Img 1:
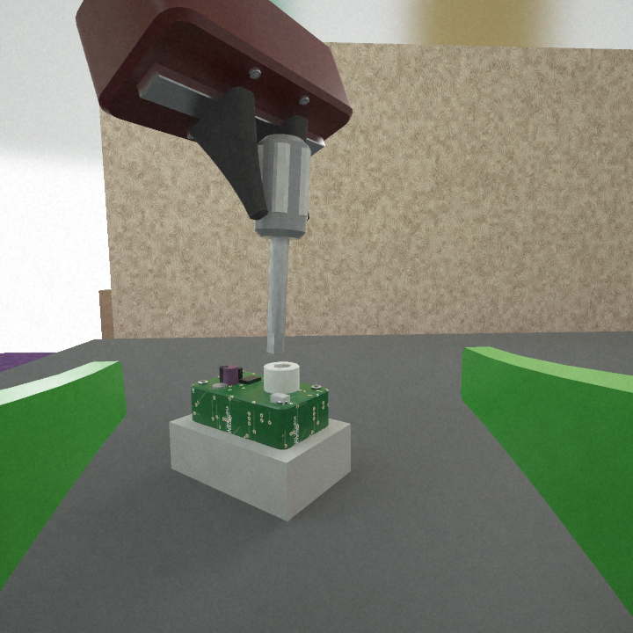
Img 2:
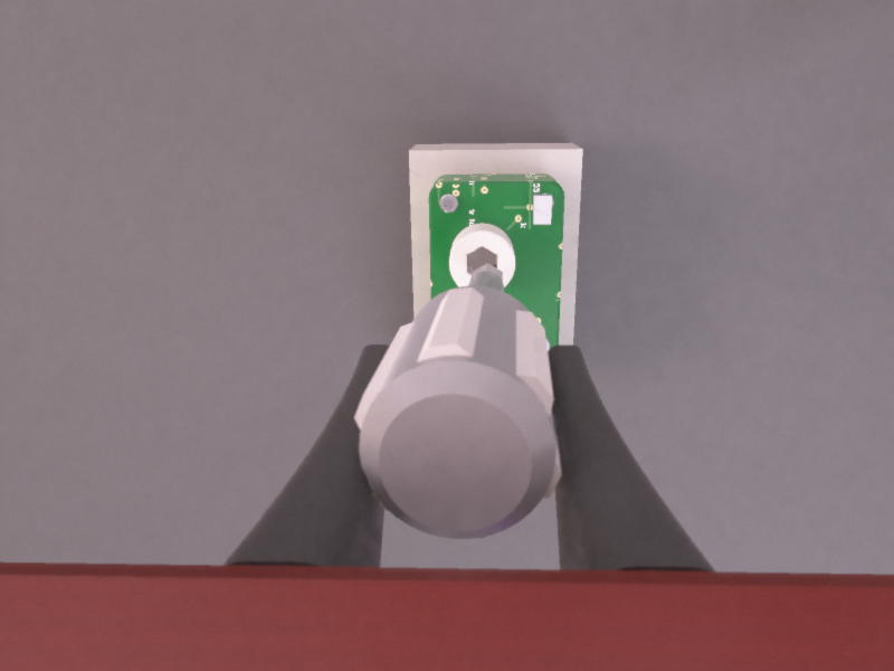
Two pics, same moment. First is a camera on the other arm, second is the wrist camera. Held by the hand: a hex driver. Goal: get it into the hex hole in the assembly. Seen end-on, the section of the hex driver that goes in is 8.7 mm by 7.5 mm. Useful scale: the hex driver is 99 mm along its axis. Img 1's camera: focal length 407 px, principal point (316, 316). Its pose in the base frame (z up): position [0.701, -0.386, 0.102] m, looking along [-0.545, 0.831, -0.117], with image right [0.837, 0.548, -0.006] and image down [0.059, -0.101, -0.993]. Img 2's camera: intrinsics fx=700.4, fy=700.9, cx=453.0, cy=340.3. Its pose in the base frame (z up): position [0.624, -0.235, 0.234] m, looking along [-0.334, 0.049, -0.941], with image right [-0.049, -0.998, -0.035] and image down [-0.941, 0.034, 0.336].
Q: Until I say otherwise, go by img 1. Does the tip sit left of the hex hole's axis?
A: Yes
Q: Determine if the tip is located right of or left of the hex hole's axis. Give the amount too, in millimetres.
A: 3 mm left
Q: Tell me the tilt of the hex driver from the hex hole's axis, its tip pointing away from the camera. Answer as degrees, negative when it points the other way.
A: -1
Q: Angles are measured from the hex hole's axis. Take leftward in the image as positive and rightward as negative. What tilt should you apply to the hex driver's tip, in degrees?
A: -3°
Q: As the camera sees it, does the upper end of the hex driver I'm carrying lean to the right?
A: Yes
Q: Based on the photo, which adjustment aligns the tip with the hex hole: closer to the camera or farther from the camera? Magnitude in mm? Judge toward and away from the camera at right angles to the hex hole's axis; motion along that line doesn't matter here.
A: 1 mm closer
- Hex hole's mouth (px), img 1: (281, 365)
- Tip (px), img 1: (275, 352)
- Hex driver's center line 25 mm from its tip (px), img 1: (277, 301)
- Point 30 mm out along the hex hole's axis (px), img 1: (280, 303)
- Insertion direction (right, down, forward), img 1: [0.01, 0.99, 0.12]
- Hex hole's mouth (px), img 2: (482, 264)
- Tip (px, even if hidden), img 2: (487, 279)
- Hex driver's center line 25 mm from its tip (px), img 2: (483, 305)
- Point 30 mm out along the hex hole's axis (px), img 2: (482, 295)
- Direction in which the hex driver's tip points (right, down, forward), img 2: [0.09, -0.31, 0.95]
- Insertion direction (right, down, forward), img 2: [0.03, -0.34, 0.94]
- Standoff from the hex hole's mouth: 6 mm
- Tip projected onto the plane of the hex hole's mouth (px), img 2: (487, 273)
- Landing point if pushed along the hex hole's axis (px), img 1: (275, 365)
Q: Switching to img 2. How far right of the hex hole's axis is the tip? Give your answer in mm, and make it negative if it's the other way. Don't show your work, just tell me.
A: 1
